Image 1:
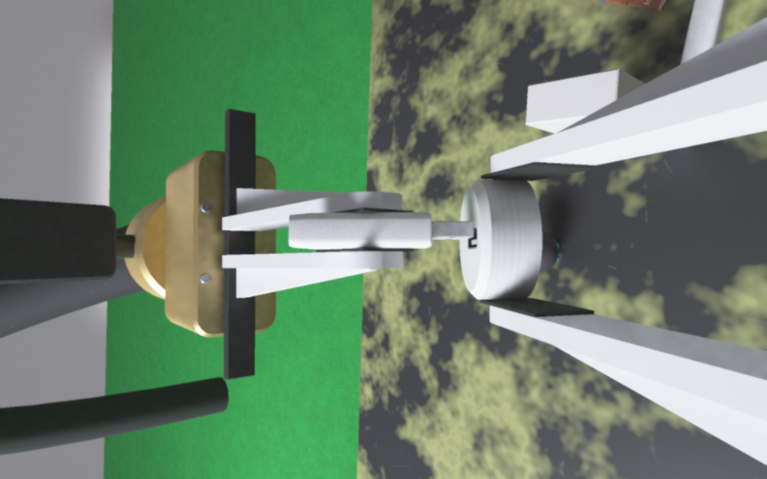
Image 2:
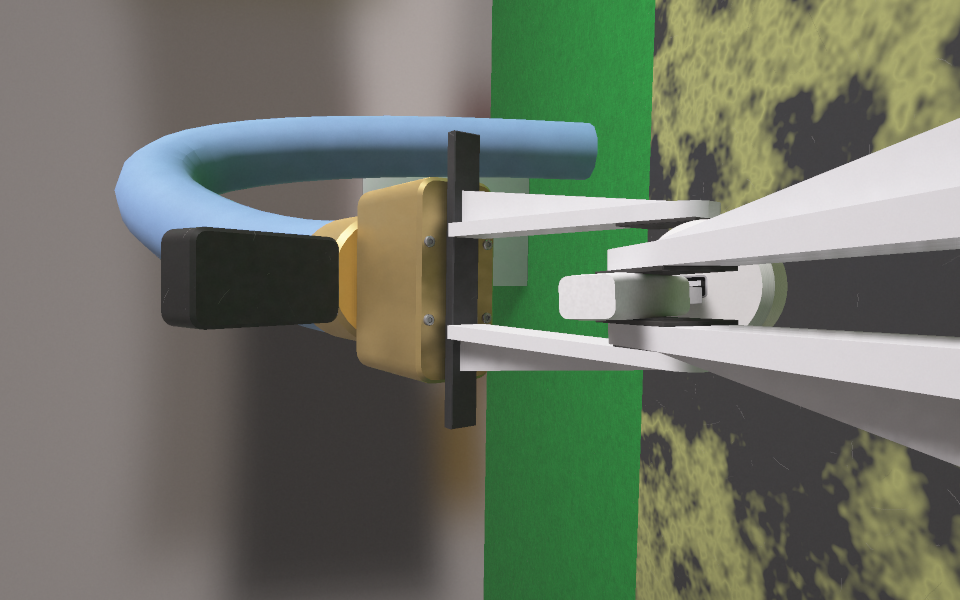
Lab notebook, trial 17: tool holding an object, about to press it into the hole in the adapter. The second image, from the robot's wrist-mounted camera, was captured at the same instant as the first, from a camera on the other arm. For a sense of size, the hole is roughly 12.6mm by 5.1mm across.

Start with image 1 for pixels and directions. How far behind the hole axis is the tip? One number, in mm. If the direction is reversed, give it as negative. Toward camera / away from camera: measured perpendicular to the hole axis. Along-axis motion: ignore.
-0.2
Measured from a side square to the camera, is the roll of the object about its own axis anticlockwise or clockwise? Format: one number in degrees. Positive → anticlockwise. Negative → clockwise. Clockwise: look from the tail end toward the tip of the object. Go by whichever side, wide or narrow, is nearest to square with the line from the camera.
+4
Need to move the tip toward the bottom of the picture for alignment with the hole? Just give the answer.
yes
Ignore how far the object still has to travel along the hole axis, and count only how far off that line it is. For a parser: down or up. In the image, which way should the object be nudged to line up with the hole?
down
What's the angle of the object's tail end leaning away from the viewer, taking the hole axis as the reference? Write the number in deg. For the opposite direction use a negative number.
0
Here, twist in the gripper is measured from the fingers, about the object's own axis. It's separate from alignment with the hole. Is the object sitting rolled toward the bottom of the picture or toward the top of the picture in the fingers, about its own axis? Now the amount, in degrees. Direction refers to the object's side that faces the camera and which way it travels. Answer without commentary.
1 degree up
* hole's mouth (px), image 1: (472, 239)
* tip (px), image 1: (469, 230)
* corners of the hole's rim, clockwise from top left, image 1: (468, 231), (476, 229), (477, 247), (468, 248)
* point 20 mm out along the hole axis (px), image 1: (405, 239)
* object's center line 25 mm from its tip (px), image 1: (385, 231)
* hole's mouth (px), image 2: (682, 286)
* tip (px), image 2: (680, 296)
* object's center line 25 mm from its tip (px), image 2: (641, 296)
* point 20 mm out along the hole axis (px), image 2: (652, 286)
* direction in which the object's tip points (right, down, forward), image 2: [0.62, -0.01, 0.78]
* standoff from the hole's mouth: 0.8 mm
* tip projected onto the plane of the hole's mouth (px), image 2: (681, 296)
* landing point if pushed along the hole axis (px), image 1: (472, 230)
